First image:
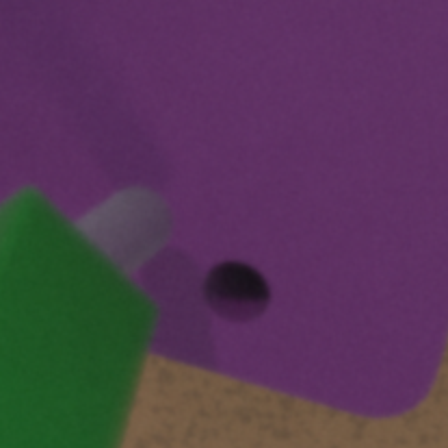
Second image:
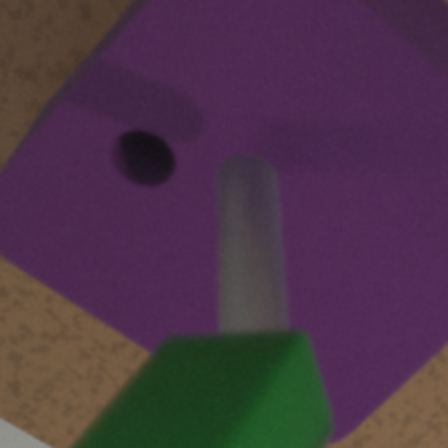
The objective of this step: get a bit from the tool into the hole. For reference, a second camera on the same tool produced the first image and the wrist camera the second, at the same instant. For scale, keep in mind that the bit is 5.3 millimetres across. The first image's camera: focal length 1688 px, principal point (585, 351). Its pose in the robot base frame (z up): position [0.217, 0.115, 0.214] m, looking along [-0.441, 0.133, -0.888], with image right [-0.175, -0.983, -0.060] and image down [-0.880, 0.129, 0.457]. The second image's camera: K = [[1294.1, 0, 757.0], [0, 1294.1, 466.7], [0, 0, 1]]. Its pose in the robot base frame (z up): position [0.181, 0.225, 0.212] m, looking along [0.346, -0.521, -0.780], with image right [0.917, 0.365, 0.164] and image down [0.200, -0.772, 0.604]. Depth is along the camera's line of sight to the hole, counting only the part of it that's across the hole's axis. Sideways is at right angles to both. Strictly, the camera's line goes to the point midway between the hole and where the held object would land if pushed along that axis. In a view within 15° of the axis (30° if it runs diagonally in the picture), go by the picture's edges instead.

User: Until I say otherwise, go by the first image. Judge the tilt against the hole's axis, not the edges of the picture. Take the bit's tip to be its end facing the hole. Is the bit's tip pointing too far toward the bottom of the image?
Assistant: Yes
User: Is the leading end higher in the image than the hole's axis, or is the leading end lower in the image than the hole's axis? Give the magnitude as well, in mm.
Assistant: 9 mm higher
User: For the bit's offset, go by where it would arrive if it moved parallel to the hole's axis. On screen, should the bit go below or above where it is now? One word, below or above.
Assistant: below
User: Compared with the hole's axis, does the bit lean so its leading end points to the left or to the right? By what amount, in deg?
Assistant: 2 degrees left
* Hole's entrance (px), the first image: (236, 292)
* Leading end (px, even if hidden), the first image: (141, 218)
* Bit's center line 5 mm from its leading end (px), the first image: (122, 233)
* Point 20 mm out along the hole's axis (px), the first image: (169, 409)
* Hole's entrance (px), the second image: (143, 158)
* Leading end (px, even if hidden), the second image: (247, 175)
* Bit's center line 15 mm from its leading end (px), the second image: (251, 267)
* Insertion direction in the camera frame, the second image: [-0.16, -0.60, 0.78]
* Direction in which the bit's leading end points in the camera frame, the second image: [-0.29, -0.67, 0.68]
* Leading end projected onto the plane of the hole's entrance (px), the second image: (255, 151)
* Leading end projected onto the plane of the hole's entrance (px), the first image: (161, 192)
